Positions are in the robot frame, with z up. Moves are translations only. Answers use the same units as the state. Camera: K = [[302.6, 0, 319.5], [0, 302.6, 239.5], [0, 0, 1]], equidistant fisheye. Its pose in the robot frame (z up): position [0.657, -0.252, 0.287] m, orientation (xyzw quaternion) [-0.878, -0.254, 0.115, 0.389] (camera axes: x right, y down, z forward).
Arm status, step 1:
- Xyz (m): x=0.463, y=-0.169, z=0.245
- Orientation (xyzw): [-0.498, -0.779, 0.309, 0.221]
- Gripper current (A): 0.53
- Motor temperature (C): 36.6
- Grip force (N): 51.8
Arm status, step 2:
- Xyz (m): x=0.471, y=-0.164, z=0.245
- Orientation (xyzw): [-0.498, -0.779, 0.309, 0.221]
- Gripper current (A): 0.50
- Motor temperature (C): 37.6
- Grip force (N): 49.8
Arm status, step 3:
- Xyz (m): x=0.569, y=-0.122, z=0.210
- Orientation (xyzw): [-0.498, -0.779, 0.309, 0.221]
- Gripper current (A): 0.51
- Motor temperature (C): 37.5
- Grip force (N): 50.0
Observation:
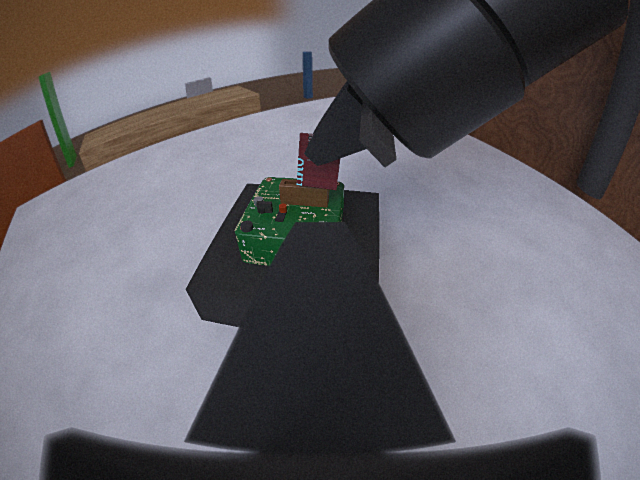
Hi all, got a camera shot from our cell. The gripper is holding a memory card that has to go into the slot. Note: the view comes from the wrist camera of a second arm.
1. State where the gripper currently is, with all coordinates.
x=0.569, y=-0.122, z=0.210
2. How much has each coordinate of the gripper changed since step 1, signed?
x=0.106, y=0.047, z=-0.035
